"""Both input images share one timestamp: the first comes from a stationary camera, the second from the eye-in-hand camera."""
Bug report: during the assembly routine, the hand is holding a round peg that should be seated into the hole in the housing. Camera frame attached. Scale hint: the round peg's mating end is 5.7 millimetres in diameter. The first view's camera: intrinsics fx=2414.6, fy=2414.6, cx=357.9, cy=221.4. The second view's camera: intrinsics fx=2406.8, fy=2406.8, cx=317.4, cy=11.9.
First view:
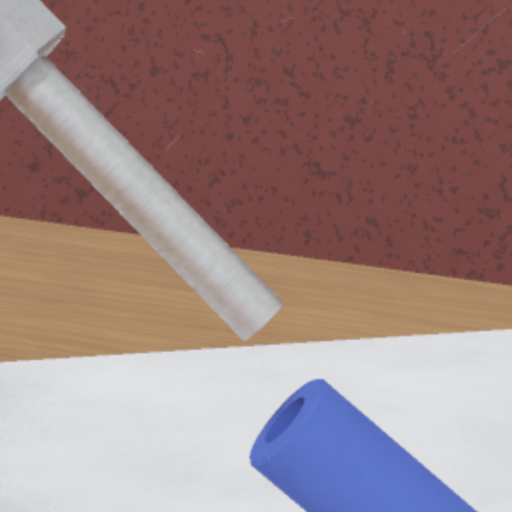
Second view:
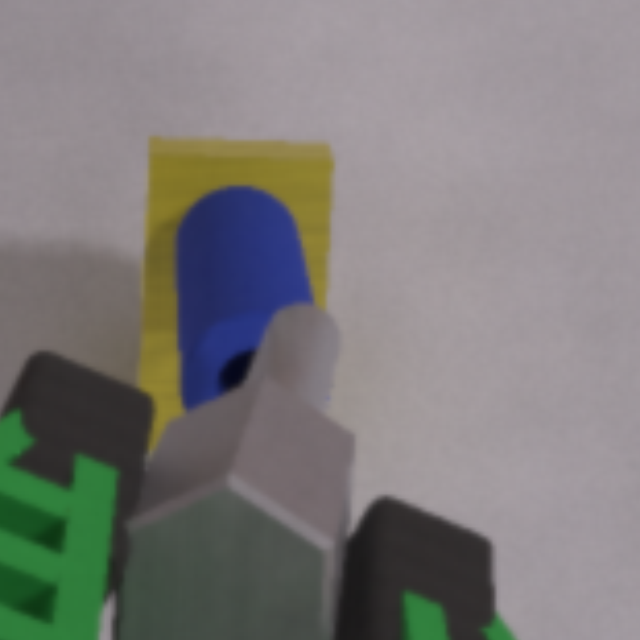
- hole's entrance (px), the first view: [284, 419]
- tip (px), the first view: [263, 321]
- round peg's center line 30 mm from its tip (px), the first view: [62, 113]
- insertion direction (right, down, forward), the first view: [0.73, 0.65, 0.22]
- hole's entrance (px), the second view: [255, 386]
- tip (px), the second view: [302, 341]
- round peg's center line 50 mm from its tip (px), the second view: [235, 555]
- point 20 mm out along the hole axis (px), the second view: [268, 479]
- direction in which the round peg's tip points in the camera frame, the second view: [0.07, -0.09, 0.99]
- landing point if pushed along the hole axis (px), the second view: [295, 304]
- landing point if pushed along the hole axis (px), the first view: [330, 379]

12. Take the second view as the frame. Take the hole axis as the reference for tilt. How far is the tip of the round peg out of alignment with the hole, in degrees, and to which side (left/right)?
7 degrees, right

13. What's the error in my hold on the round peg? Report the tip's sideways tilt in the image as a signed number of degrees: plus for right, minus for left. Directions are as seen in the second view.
7°

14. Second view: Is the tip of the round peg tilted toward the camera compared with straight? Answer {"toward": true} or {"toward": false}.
{"toward": false}

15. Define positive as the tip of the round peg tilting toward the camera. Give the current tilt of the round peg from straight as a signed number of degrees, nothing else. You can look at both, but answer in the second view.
-6

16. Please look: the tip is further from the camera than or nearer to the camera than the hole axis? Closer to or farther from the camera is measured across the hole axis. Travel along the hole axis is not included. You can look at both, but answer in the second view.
nearer
